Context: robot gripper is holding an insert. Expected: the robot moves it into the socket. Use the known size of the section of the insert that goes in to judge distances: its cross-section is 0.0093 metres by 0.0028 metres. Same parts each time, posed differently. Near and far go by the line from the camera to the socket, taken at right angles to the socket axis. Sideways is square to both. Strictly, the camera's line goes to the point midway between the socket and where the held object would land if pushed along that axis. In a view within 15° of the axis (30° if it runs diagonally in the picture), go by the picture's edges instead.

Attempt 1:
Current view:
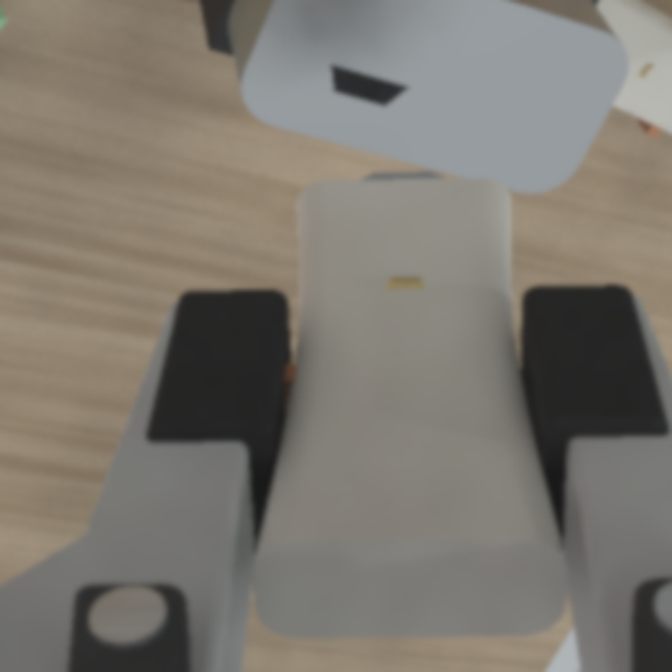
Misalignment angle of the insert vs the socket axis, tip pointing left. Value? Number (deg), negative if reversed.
-9
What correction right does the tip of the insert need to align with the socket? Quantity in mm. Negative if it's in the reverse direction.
-0.5
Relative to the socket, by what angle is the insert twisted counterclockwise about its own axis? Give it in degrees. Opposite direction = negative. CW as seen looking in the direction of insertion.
24
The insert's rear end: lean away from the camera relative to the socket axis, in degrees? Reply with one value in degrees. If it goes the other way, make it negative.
-9
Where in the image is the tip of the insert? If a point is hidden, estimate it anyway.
[403, 179]
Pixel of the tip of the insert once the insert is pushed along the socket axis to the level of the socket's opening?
[375, 104]

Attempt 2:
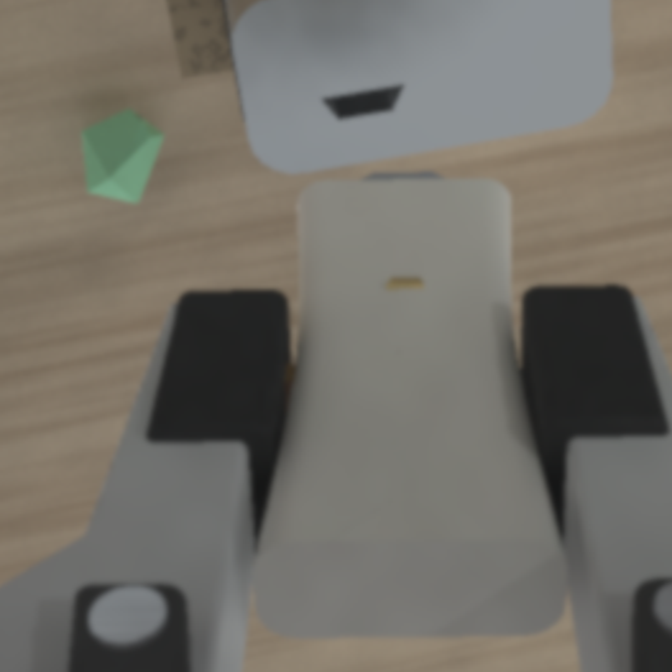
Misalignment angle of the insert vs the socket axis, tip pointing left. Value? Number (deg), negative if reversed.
-8
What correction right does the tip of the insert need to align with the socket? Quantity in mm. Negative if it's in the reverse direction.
-1.6
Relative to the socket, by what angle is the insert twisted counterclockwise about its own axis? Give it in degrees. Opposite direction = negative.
-5
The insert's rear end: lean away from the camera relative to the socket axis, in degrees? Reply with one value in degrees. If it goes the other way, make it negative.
-5
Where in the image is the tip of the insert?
[403, 179]
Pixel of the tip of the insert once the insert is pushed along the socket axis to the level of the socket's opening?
[378, 101]

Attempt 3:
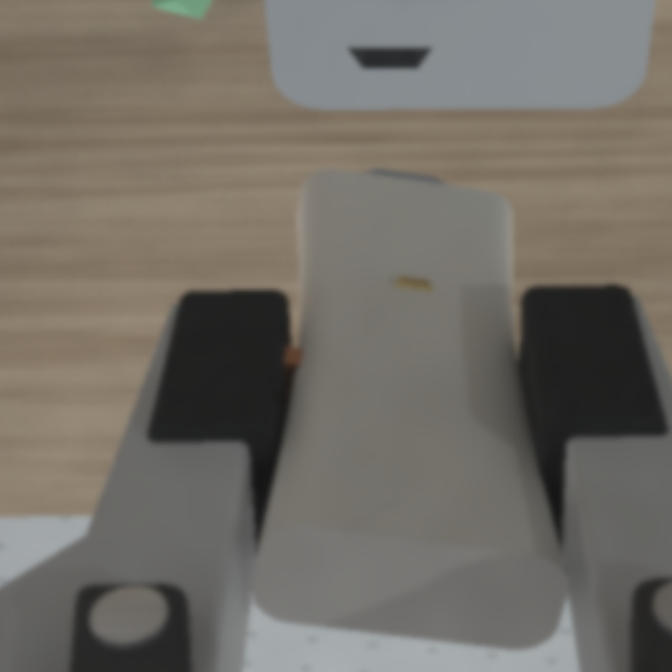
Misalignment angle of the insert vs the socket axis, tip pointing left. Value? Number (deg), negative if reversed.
1
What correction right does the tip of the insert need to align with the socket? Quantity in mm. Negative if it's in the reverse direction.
-1.7
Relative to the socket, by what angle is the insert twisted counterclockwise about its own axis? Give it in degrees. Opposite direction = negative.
-10
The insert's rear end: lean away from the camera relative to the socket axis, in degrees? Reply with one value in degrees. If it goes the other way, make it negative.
-16
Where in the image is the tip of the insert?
[403, 179]
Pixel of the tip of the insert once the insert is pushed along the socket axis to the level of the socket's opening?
[405, 58]

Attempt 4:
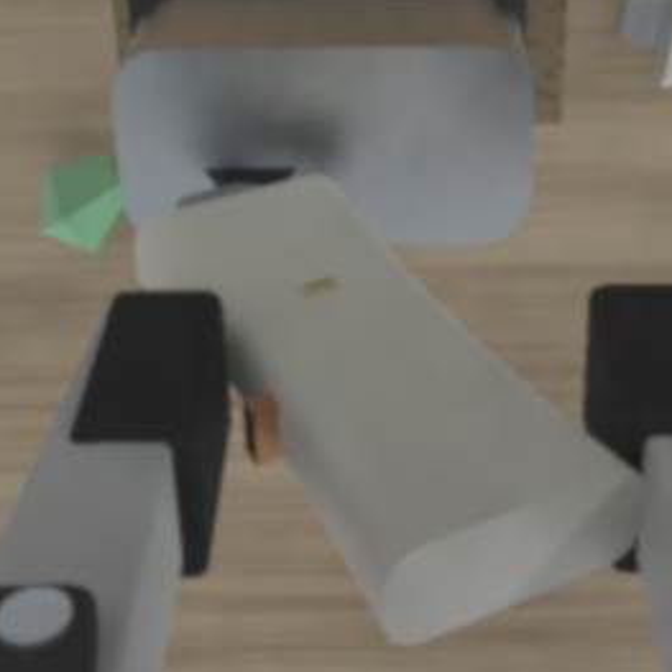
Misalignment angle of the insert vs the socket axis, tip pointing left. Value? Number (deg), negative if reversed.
27
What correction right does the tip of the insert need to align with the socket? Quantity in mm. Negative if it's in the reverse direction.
3.8
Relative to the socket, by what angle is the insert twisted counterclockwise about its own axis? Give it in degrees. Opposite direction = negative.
0
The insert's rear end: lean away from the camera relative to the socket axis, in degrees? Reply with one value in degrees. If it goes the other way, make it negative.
-7
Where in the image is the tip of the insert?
[209, 197]
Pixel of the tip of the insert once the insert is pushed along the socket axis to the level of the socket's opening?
[214, 179]

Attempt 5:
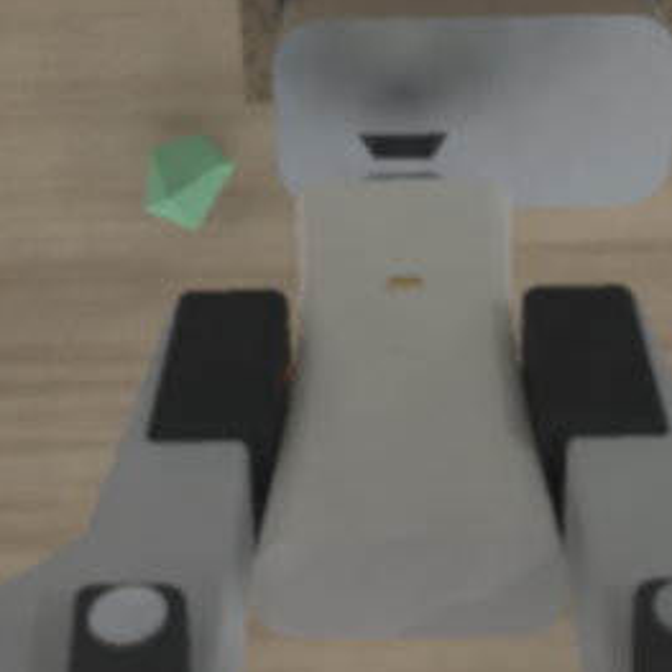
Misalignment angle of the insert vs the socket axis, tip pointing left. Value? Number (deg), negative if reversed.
0
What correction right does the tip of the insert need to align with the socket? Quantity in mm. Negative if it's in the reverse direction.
0.0
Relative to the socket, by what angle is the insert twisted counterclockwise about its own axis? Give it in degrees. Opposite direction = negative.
0
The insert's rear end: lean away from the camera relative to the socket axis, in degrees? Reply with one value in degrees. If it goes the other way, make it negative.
0
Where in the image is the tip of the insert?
[403, 179]
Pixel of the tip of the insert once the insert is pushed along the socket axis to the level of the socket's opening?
[403, 146]

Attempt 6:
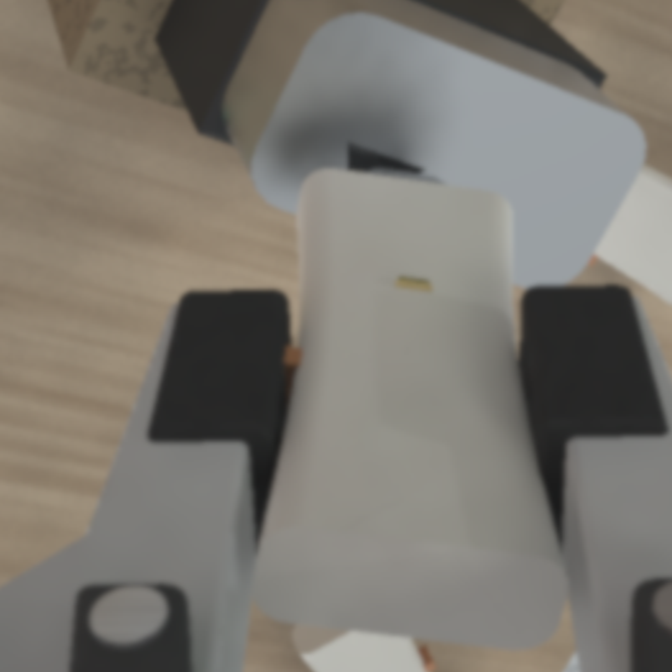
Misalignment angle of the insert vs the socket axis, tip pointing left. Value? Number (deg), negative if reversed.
-16
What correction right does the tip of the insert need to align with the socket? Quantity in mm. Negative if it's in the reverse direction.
-1.3
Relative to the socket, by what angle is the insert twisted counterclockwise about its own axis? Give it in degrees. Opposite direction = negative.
19
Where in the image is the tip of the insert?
[403, 179]
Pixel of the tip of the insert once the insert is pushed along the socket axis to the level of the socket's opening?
[397, 171]

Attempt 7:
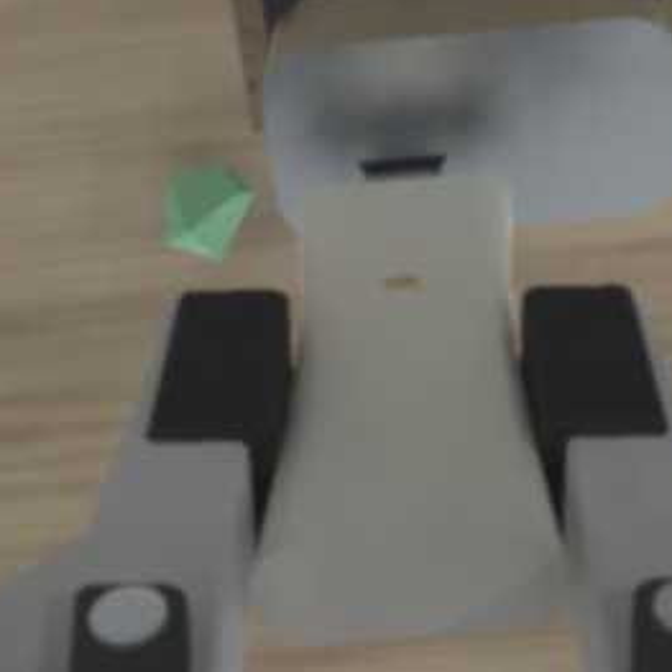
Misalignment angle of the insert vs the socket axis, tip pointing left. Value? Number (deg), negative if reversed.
0
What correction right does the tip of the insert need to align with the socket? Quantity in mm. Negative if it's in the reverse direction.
0.0
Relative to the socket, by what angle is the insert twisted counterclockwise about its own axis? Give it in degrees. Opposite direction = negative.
0
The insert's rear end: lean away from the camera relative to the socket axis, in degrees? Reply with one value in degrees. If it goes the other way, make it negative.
0
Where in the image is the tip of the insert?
[403, 179]
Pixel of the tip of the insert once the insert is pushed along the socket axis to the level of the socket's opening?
[403, 171]
